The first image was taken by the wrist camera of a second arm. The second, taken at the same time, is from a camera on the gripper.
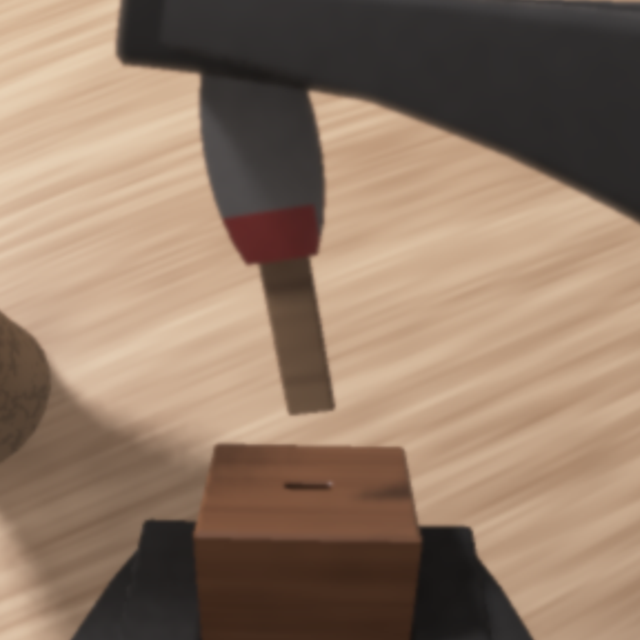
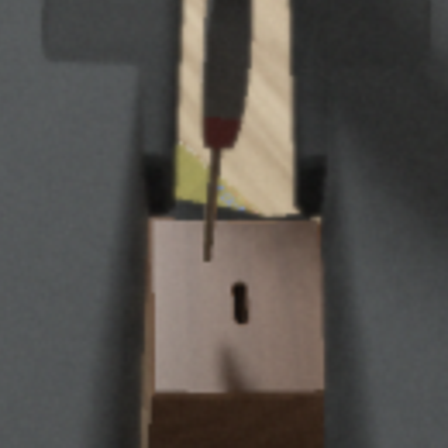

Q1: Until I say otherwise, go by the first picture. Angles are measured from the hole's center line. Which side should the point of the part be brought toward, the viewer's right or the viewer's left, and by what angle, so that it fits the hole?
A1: The viewer's left, 10°
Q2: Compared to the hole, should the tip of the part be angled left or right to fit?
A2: Left.
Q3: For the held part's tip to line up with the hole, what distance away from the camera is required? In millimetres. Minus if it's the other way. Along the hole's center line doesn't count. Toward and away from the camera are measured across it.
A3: 3.4
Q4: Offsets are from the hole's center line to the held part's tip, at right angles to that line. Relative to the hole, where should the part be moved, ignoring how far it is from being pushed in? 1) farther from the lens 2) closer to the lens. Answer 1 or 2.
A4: 1
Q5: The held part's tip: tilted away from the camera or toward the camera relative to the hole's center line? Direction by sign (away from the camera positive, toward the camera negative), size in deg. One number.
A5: -1
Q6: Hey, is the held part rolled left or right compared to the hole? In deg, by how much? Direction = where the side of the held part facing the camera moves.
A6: Left, 3°
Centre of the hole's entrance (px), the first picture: (308, 485)
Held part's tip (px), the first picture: (311, 411)
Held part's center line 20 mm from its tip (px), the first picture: (265, 162)
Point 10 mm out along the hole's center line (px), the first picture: (310, 383)
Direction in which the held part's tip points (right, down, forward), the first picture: [0.17, 0.88, 0.45]
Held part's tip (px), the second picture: (207, 246)
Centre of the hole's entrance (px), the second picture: (240, 303)
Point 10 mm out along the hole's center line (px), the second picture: (251, 239)
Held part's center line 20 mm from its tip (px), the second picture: (225, 50)
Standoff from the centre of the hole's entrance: 9.1 mm
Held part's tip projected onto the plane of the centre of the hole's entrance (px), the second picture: (200, 304)
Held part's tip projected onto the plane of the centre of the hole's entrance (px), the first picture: (309, 506)
